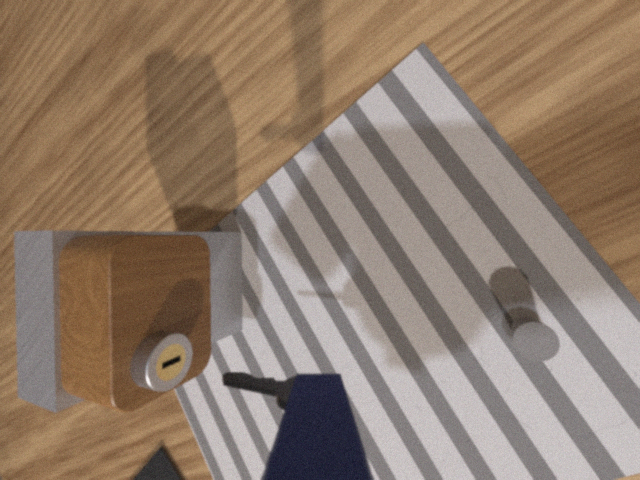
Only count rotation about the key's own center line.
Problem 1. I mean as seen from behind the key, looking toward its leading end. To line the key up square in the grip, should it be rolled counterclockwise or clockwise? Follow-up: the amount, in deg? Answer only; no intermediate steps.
0°

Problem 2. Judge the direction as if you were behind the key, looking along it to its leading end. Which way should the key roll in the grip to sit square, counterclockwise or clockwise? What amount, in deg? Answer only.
0°

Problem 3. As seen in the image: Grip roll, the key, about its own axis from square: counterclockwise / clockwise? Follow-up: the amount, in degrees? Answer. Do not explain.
0°
